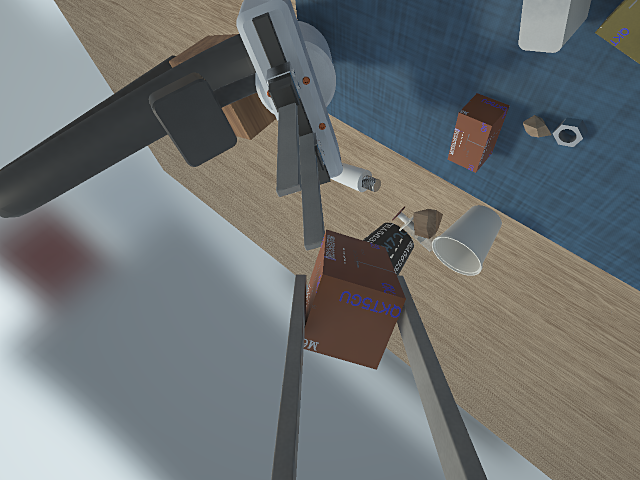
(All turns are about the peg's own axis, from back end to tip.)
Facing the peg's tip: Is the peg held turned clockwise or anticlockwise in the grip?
Anticlockwise
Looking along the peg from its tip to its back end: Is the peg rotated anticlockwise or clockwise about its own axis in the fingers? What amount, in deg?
16 degrees anticlockwise
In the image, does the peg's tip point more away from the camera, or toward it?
Away
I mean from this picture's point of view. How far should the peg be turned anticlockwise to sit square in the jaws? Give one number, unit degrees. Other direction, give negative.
16
